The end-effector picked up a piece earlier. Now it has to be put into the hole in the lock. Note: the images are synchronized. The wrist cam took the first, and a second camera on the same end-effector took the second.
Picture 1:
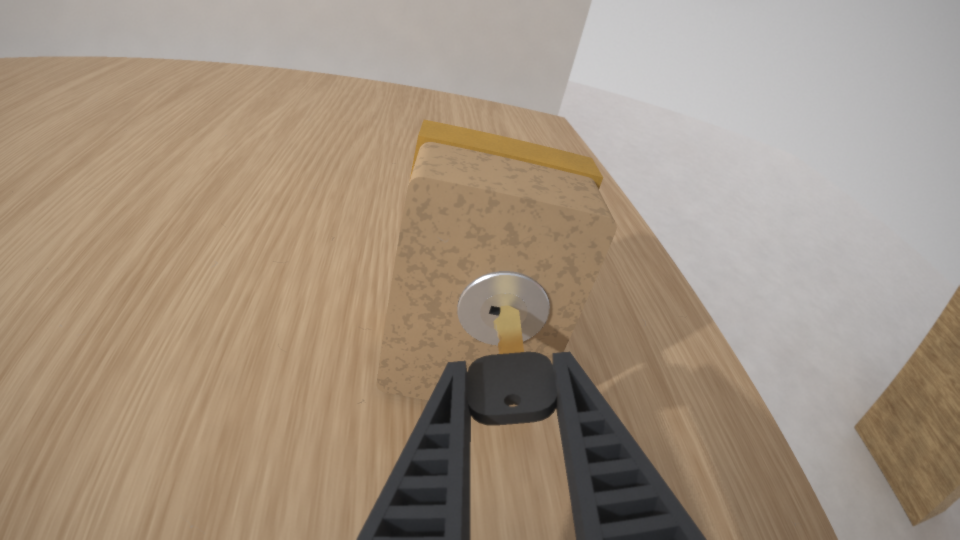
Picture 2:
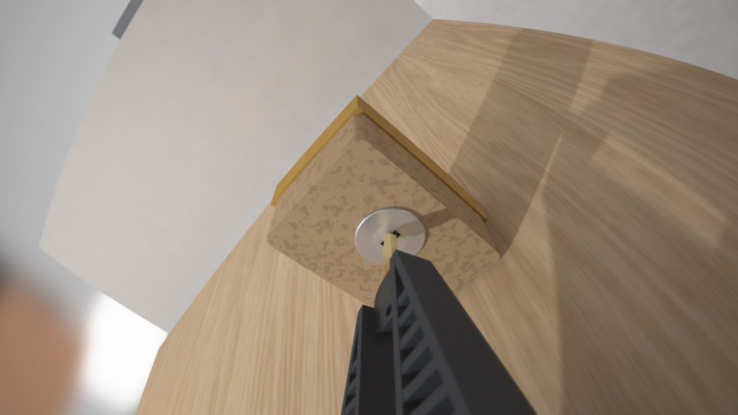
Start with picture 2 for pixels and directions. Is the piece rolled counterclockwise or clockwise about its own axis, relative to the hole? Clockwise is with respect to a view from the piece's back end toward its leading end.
Counterclockwise

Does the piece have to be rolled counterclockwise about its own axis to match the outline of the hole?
No

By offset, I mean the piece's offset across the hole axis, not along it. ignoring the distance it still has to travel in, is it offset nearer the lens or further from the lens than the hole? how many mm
nearer the lens, 1.0 mm
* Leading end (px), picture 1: [504, 309]
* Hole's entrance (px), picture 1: [503, 312]
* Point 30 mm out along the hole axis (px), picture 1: [508, 386]
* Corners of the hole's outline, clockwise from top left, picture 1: [491, 305], [519, 310], [516, 318], [488, 313]
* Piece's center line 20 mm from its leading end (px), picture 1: [508, 353]
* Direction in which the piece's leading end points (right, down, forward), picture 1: [0.00, -0.51, 0.86]
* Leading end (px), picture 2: [388, 237]
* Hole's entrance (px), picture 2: [390, 239]
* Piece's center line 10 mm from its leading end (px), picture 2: [389, 253]
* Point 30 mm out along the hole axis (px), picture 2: [399, 294]
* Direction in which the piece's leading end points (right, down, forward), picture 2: [0.00, -0.51, 0.86]
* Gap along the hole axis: 0.2 mm
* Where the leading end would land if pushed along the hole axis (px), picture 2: [388, 237]
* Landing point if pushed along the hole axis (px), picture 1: [504, 308]

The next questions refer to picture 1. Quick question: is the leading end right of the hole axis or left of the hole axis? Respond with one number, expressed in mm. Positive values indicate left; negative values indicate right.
-0.4
